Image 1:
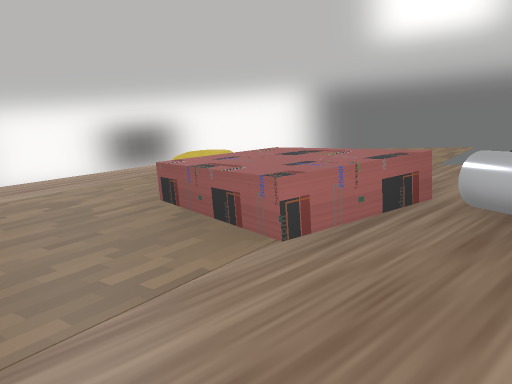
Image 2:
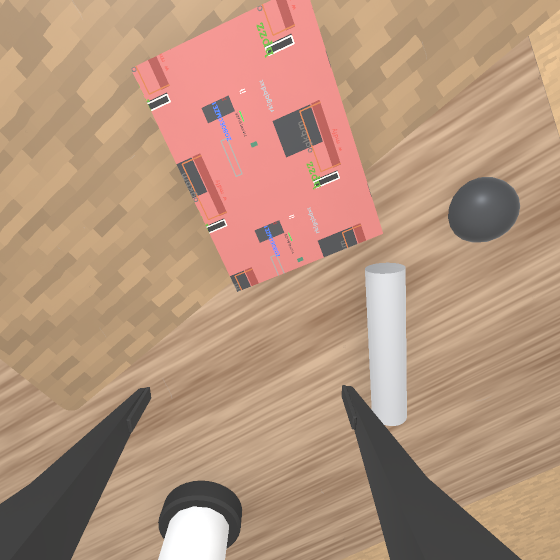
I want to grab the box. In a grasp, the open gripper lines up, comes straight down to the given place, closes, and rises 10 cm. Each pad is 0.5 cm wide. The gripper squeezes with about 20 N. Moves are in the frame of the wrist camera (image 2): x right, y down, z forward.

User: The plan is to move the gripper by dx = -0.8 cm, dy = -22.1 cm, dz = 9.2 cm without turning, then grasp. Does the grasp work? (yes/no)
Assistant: no

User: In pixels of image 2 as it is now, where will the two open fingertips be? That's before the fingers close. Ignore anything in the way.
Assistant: [195, 5] and [302, 7]

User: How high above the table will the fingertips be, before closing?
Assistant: 2.1 cm

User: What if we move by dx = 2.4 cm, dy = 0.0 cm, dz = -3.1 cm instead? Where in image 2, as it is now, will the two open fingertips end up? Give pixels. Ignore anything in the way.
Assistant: [192, 432] and [449, 429]

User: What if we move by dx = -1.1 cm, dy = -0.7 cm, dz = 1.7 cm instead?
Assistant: [140, 361] and [307, 360]
